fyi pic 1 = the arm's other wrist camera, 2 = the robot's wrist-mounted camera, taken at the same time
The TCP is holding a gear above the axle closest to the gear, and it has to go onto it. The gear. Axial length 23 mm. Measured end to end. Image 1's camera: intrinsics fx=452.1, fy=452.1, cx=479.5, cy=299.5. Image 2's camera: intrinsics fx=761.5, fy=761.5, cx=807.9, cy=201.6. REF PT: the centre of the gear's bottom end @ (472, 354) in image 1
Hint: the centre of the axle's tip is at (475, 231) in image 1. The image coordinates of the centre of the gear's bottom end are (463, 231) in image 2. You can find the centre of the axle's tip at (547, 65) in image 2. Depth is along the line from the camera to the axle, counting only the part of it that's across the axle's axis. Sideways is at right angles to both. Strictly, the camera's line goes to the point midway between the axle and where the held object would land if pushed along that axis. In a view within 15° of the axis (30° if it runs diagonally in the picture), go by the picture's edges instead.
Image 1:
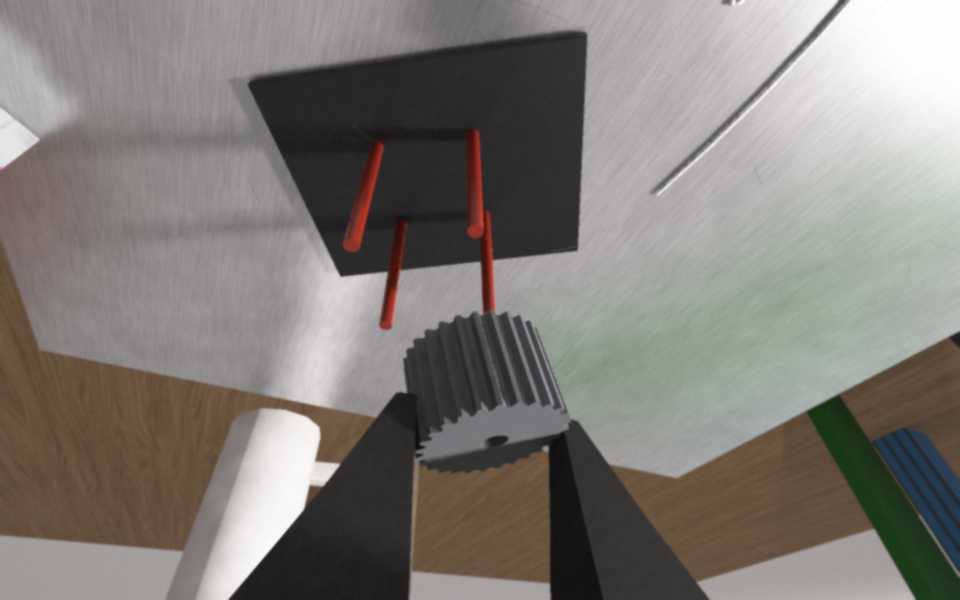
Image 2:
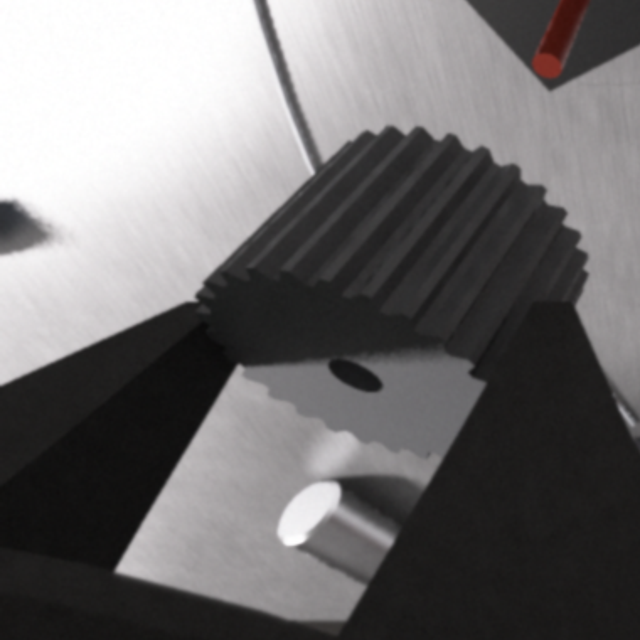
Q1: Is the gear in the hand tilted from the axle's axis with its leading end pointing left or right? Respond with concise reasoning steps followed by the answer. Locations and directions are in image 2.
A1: Leading end at (463, 231)
20 mm back along its center line: (373, 352)
If it were straight, that would be at (407, 353)
The difference has a component of 32.6 px left
At about 9.56 px/mm, that's 32.6 / 9.56 = 3.4 mm
Its back end leans asin(3.4 / 20) = 10° that way, so its leading end points right
Answer: right

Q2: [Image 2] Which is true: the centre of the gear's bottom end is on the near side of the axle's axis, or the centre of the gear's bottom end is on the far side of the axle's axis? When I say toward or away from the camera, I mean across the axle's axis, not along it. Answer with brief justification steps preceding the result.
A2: Image 2: leading end at (463, 231), axle at (547, 65)
Image 1: leading end at (472, 354), axle at (475, 231)
Let g be the gap along the axis, d the offset away from image 2's camera, and s the offset to the right in image 2
s ≈ -1.3 mm
In image 2 it looks 24.8 mm out along the axis: 0.59 g + 0.81 d + 0.01 s = 24.8
In image 1 it looks 30.8 mm out along the axis: 0.61 g - 0.47 d - 0.64 s = 30.8
Solving: g = 46.6 mm, d = -3.3 mm
Answer: near side

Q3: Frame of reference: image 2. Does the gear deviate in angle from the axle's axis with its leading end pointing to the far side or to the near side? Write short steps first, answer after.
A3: If it were straight, the gear would be seen about 49° from end-on
It's seen about 56° from end-on
Its back end leans 56 - 49 = 7° to the far side, so its leading end points to the near side
Answer: near side
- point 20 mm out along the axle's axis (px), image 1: (476, 274)
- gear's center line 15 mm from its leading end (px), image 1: (486, 407)
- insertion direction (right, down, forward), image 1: [-0.03, -0.73, 0.69]
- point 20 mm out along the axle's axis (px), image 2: (518, 132)
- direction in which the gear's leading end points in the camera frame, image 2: [0.19, -0.66, 0.72]
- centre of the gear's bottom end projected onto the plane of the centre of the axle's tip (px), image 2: (545, 49)
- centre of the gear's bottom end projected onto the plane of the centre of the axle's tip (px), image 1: (470, 238)

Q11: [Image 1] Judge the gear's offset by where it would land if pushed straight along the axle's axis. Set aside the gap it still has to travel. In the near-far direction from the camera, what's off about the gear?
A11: It's too far from the camera.

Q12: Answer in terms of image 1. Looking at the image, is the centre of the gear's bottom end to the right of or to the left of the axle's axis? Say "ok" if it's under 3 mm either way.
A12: ok

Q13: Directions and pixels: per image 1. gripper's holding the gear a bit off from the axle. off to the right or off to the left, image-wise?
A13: to the left
